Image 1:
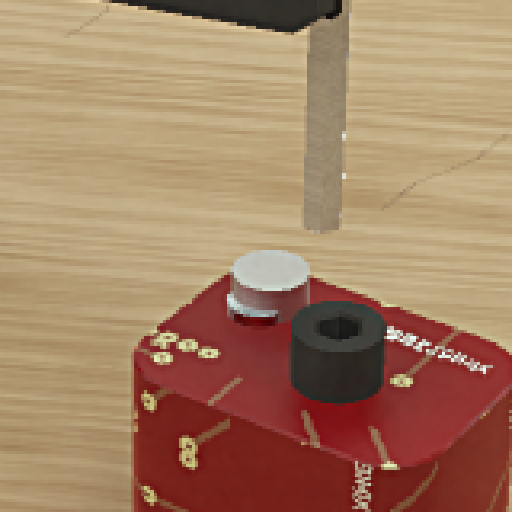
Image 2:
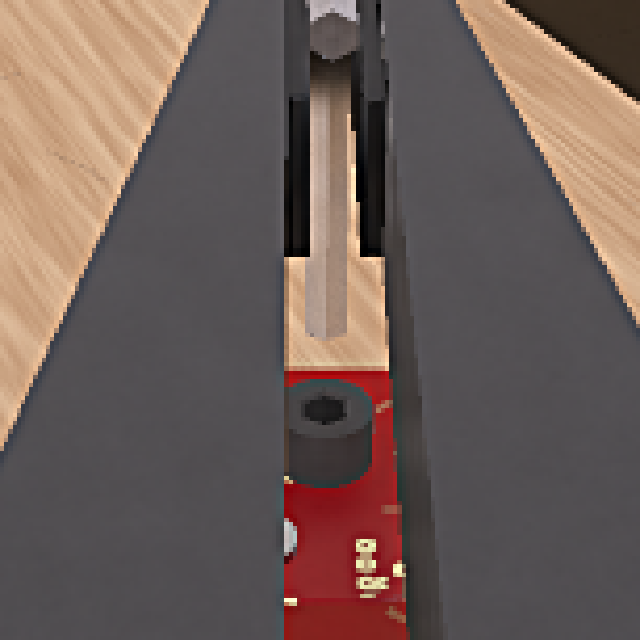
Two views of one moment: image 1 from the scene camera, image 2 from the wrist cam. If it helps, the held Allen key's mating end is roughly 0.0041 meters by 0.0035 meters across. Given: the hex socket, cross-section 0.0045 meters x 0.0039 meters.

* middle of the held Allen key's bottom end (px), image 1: [322, 224]
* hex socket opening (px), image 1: [338, 325]
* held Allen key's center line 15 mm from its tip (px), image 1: [327, 80]
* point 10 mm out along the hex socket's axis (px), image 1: [342, 234]
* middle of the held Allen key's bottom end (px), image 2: [325, 329]
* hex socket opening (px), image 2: [324, 407]
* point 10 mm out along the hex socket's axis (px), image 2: [325, 317]
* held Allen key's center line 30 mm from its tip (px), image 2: [329, 18]
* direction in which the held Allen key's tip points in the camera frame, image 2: [0.00, 0.91, 0.41]
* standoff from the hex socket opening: 10.3 mm
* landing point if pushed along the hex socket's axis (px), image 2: [324, 422]
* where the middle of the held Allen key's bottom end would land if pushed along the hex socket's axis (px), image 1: [318, 318]
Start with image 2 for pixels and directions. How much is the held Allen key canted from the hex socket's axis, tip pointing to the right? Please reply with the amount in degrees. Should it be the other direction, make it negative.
0
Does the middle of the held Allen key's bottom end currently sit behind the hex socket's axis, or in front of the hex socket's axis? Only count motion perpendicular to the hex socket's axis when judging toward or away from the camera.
in front
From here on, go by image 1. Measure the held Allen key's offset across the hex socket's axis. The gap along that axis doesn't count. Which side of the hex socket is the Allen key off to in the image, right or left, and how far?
Left, 1.9 mm
